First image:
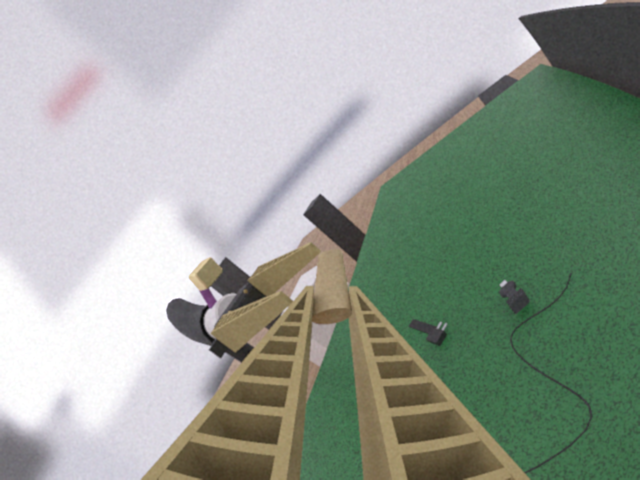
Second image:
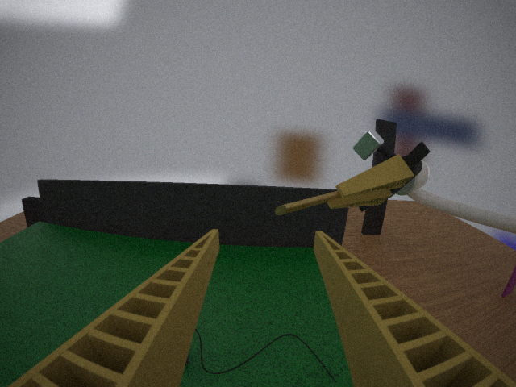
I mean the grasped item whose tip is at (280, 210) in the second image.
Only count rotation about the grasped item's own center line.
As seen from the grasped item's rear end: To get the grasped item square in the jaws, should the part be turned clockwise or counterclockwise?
Clockwise
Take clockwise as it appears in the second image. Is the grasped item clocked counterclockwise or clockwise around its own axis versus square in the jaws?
Clockwise
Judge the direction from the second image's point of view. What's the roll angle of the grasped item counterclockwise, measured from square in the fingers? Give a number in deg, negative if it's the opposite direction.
-15
